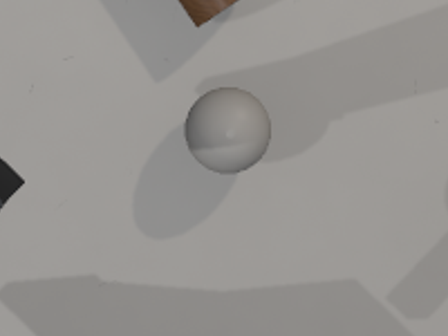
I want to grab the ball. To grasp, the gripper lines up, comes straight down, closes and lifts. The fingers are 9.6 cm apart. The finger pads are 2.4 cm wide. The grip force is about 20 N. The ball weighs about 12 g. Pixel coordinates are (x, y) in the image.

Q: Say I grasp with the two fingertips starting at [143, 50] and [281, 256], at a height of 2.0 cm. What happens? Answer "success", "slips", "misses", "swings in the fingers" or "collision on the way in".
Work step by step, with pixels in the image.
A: Way in: clear.
The fingers overlap it by 1.4 cm from their tips.
Width at the pads: 3.2 cm
Once gripped, the pads press on it about 10° from head-on.
Weight: about 12 g
Center of mass: [227, 130], 0.7 cm horizontally from the middle of where it's gripped
The pads can hold that.
Answer: success
